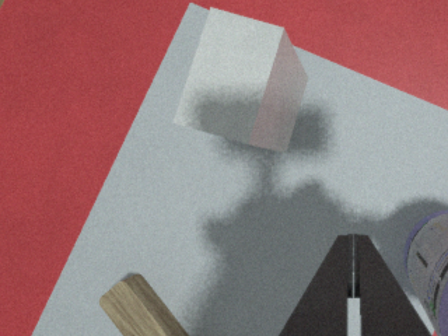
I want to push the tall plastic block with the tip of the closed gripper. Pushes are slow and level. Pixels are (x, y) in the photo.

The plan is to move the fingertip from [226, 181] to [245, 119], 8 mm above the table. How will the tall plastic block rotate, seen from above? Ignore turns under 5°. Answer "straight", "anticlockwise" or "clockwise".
clockwise

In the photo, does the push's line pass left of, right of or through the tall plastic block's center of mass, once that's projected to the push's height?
Left of it

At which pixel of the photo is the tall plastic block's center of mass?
[256, 95]
